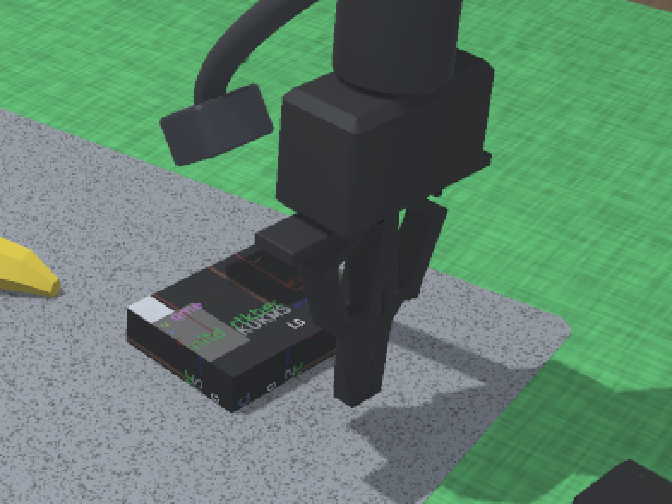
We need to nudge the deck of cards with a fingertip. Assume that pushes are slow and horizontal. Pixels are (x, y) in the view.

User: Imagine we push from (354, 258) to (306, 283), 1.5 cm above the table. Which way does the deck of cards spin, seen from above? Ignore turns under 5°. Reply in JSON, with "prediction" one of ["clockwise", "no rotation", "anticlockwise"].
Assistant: {"prediction": "no rotation"}
